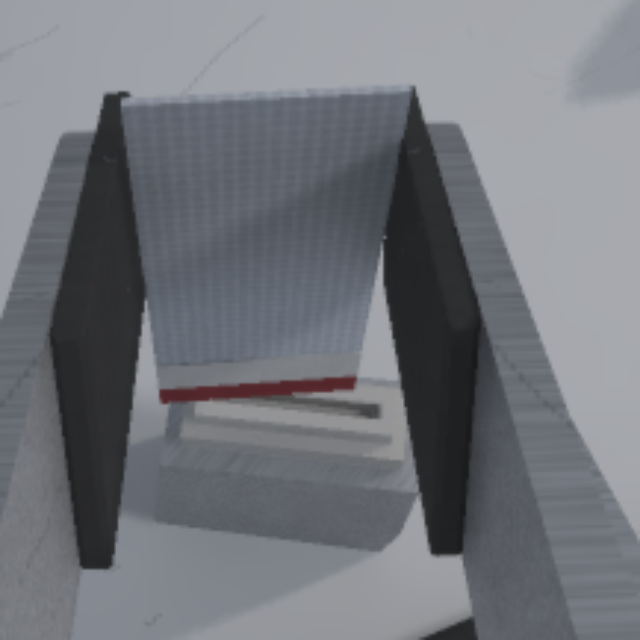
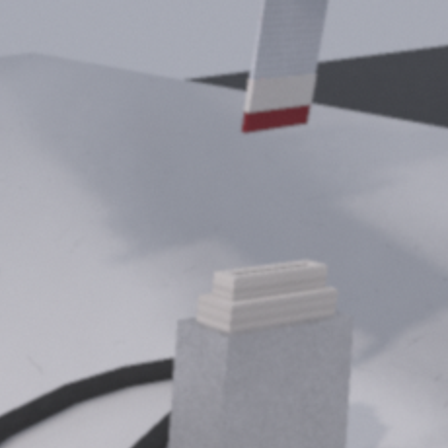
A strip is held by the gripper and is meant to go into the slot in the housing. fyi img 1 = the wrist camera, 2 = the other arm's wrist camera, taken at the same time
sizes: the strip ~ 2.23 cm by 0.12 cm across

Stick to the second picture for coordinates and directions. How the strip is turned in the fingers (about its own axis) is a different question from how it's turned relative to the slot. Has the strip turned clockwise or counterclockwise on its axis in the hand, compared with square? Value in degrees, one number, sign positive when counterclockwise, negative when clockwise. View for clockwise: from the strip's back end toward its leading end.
3
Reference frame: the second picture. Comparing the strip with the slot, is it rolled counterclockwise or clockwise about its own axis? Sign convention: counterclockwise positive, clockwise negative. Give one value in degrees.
11
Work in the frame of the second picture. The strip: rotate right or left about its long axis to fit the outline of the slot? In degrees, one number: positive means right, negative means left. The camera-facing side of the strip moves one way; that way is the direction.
-11
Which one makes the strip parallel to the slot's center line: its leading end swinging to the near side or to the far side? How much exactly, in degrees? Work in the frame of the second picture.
near side, 5°
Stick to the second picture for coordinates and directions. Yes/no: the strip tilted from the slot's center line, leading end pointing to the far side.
yes
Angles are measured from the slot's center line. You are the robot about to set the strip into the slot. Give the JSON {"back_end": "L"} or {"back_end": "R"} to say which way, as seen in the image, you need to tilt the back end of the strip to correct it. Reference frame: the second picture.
{"back_end": "L"}
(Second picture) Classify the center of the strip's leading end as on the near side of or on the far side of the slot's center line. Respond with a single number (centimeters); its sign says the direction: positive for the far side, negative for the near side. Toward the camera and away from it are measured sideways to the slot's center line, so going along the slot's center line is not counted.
0.78
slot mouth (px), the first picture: (295, 402)
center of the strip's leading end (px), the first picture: (257, 391)
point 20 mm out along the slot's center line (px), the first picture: (297, 355)
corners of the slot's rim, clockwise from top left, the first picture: (213, 386), (380, 404), (379, 418), (211, 400)
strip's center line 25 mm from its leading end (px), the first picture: (261, 290)
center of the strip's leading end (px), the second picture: (275, 128)
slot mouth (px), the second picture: (272, 268)
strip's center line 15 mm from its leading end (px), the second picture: (287, 49)
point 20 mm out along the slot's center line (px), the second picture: (282, 168)
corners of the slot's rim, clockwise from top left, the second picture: (228, 272), (307, 262), (314, 264), (235, 274)
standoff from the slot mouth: 2.70 cm
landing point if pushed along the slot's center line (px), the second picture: (262, 260)
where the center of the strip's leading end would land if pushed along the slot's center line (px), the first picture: (260, 451)
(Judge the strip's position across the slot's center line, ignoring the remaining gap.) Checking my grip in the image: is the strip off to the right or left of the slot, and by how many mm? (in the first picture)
Left, 4.7 mm
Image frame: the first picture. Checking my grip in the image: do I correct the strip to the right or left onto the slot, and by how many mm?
Right, 4.7 mm
